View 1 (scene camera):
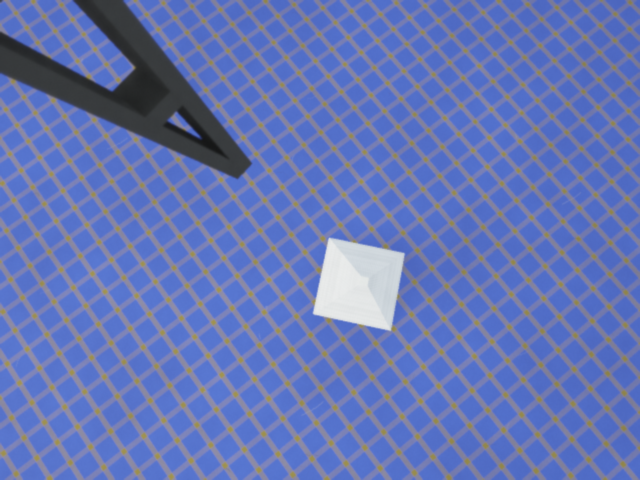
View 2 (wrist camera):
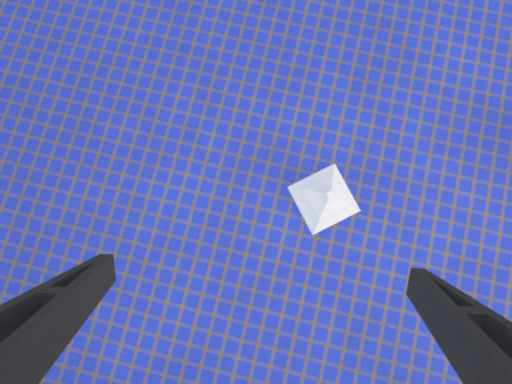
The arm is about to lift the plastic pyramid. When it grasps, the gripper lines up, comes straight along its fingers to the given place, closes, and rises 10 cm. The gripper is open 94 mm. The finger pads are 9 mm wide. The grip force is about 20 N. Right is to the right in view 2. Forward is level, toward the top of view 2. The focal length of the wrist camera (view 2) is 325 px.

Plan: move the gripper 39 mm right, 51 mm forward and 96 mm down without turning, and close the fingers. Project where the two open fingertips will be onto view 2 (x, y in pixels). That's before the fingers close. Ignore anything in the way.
(247, 173) and (396, 179)

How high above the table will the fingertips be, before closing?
15 mm

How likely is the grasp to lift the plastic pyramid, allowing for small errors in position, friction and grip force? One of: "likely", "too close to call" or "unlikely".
unlikely

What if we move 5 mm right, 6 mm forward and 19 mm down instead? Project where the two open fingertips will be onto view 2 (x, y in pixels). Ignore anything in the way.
(149, 247) and (397, 258)

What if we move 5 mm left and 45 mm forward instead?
(109, 133) and (385, 144)

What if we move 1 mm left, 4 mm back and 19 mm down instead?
(134, 273) and (383, 285)

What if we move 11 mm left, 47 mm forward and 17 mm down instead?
(114, 141) and (352, 150)

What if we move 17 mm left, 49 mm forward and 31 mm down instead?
(115, 147) and (330, 155)

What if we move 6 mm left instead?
(97, 267) and (390, 280)
